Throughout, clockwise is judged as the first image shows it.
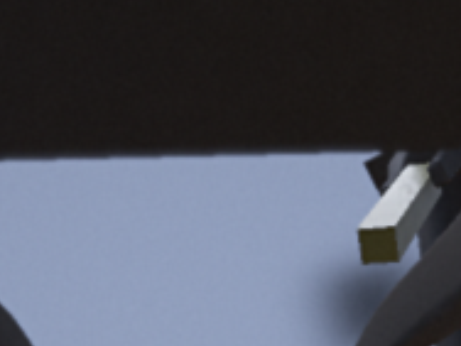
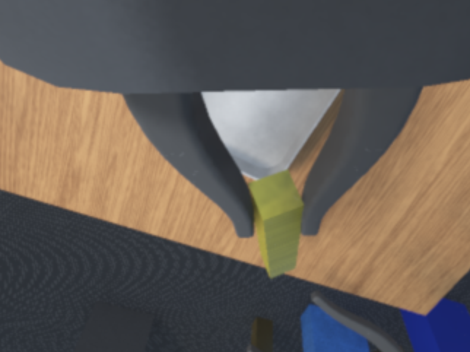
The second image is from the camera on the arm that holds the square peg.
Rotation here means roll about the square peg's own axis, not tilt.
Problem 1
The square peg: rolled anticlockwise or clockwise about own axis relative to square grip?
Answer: Clockwise
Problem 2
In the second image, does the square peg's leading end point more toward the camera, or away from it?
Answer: Away
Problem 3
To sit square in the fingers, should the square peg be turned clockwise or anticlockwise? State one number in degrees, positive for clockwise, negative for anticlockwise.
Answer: -19.9
